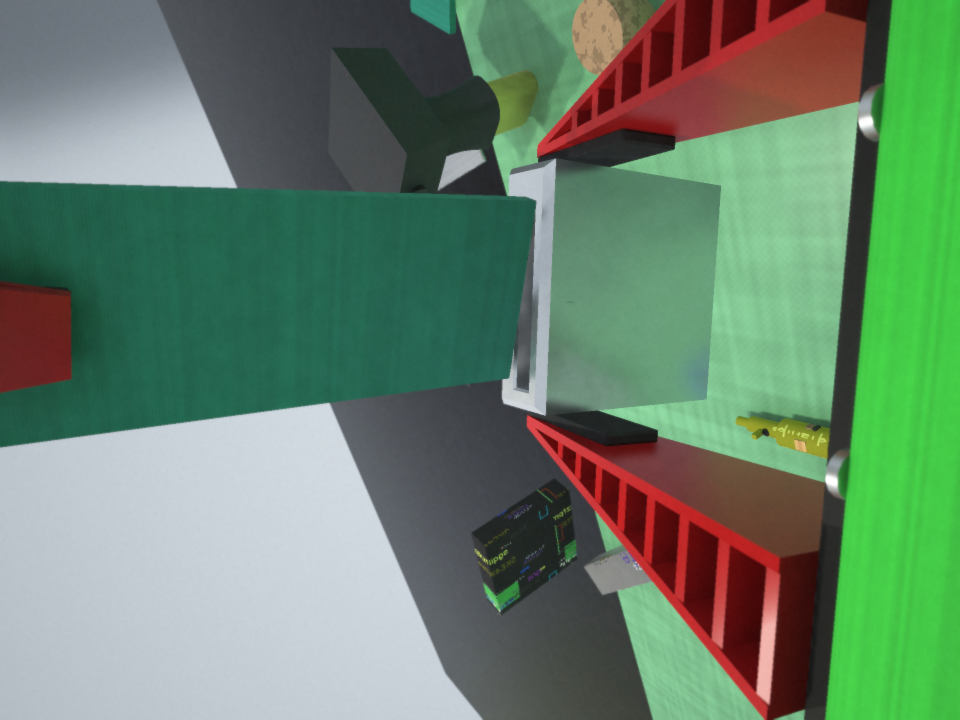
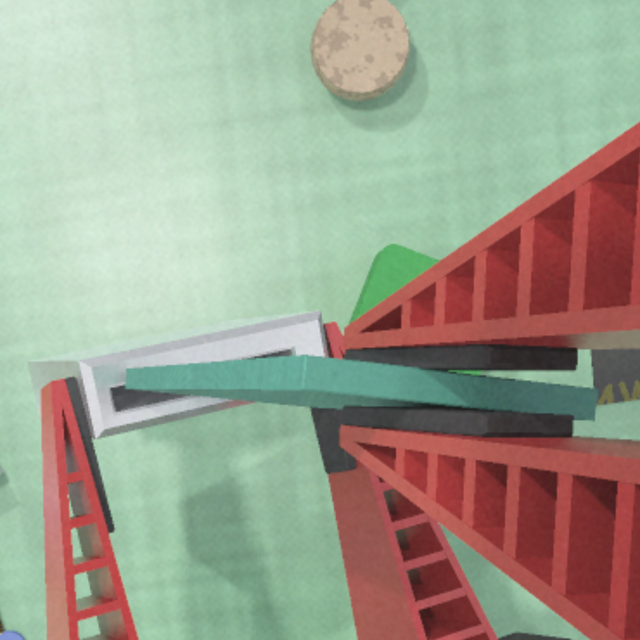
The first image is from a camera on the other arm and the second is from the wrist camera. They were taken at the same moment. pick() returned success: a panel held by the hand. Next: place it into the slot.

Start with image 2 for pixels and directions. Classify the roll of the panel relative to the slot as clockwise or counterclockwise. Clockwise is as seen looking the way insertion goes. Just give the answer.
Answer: Clockwise
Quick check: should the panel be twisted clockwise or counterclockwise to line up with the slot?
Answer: counterclockwise
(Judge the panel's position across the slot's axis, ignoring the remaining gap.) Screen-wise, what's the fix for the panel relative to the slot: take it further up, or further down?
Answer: Take it further up on the screen.
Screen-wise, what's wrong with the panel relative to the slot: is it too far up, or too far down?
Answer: It's too far down on the screen.
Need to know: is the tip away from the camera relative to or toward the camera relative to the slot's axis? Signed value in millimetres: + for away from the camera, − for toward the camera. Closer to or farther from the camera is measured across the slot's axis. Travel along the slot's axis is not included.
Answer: +1.7
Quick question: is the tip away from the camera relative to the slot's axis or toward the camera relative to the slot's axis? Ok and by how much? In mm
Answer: Away, 1.7 mm
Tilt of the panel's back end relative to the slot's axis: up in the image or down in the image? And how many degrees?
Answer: Up, 1 degree
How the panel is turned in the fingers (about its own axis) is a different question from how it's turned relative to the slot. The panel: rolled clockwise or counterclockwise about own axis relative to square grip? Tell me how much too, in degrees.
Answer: Clockwise, 4 degrees
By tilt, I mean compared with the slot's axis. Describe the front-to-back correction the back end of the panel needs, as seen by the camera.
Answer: Leaning away from the camera
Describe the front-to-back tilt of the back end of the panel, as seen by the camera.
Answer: Leaning toward the camera
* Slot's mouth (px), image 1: (524, 298)
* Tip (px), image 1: (517, 291)
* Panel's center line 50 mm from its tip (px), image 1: (256, 306)
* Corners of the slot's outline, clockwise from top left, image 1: (520, 205), (534, 203), (527, 390), (514, 387)
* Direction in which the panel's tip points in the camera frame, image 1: [0.86, -0.10, 0.50]
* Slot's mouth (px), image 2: (206, 379)
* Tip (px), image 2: (220, 388)
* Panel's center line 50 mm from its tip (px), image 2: (316, 388)
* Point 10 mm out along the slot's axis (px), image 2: (225, 380)
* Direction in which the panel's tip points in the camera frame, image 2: [-0.30, -0.12, 0.95]
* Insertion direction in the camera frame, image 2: [-0.37, -0.14, 0.92]
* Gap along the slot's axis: 2.9 mm
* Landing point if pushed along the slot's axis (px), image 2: (214, 388)
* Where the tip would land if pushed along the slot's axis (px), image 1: (529, 291)
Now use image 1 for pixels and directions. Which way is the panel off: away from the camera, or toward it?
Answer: toward
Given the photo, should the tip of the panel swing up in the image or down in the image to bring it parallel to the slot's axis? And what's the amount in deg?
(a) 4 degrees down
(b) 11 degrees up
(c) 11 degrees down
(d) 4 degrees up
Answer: a
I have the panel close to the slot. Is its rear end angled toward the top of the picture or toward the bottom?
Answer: Bottom
